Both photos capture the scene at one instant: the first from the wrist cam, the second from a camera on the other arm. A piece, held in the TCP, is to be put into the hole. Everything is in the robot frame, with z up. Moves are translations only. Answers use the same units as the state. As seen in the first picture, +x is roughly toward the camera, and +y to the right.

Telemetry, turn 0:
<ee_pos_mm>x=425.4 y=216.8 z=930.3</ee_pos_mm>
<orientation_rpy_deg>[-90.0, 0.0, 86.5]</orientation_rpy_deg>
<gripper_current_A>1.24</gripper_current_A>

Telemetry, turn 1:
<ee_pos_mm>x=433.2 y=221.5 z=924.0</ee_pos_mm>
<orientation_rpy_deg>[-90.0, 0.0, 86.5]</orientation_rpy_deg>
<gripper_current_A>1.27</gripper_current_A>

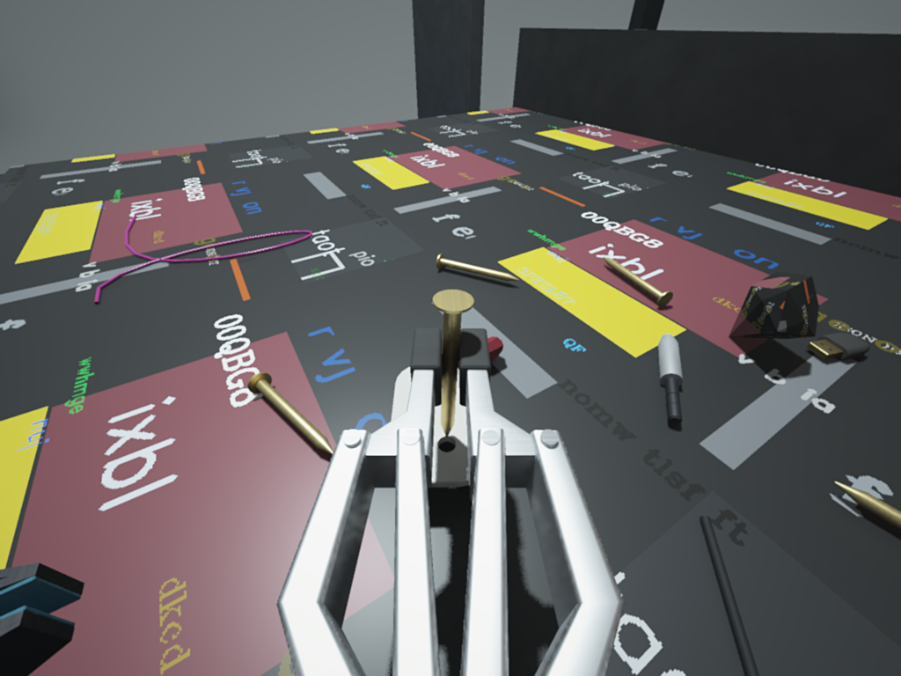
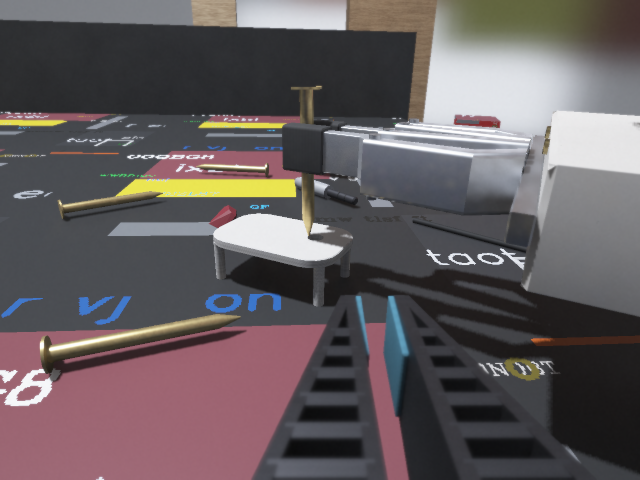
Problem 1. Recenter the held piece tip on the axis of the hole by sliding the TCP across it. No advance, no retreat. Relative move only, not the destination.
x=3.6 y=-0.2 z=0.0
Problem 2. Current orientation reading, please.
[-90.0, 0.0, 86.5]
